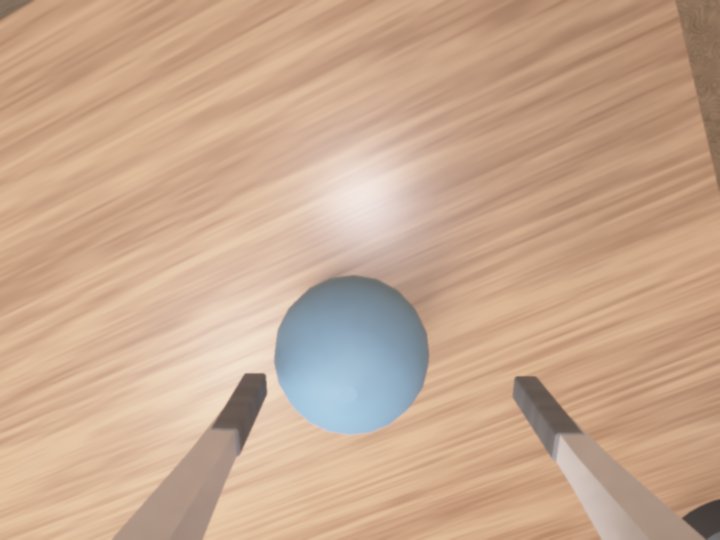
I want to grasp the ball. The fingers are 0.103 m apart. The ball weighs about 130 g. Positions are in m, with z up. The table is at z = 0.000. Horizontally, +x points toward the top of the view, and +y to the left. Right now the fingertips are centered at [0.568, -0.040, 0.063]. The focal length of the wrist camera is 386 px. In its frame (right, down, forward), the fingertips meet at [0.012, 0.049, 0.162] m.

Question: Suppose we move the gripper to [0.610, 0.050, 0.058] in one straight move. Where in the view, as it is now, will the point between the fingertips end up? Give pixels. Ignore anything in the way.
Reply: [171, 285]

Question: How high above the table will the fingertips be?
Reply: 0.058 m

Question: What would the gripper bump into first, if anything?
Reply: The ball

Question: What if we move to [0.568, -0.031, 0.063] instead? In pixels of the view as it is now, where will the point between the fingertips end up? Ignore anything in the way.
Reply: [369, 385]

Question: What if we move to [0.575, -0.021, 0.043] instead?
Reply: [348, 346]

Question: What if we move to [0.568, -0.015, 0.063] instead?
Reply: [331, 385]

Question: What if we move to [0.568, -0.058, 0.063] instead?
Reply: [432, 386]

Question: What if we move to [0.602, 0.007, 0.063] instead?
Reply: [274, 306]

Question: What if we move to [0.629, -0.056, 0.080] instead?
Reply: [445, 249]

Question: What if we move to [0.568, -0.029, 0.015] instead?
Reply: [364, 337]

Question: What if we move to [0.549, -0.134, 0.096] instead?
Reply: [667, 485]
